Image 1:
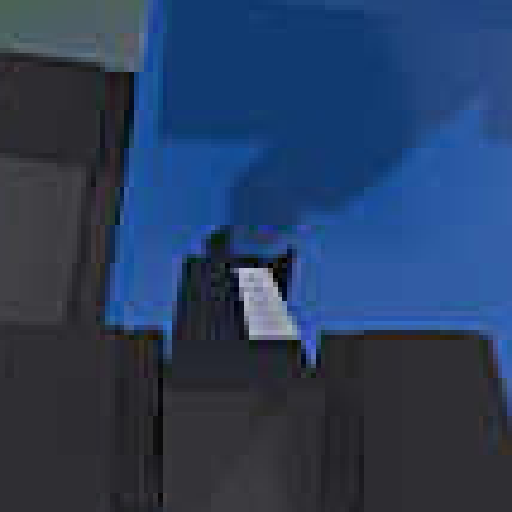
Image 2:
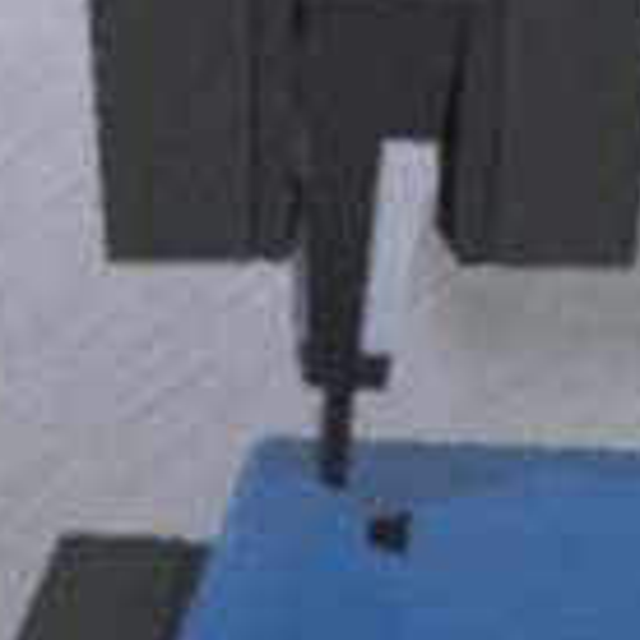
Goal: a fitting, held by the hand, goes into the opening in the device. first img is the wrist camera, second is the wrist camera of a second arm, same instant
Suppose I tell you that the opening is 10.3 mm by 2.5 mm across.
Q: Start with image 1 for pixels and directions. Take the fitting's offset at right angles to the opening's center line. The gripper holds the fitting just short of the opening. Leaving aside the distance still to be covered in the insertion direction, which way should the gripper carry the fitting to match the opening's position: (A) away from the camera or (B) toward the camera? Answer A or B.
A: A
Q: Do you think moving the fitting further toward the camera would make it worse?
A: Yes
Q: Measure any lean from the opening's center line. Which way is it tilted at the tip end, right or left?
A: left
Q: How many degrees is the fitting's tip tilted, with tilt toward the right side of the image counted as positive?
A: -4°
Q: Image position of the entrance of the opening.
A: (265, 309)
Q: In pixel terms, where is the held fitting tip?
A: (216, 273)
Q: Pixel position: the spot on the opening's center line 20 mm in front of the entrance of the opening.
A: (264, 466)
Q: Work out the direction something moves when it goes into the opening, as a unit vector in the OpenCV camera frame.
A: [0.05, -0.50, 0.86]
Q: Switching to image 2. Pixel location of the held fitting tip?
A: (329, 475)
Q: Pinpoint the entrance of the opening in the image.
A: (388, 532)
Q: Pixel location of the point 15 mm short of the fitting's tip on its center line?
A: (350, 239)
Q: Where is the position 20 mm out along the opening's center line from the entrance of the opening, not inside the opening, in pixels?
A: (398, 210)
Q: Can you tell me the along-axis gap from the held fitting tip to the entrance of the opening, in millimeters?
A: 2.5
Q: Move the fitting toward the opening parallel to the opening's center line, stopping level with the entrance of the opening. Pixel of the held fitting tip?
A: (328, 513)
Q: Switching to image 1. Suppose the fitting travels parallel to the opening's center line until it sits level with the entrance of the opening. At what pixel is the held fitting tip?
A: (217, 255)
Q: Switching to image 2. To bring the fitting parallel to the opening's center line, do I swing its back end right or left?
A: left
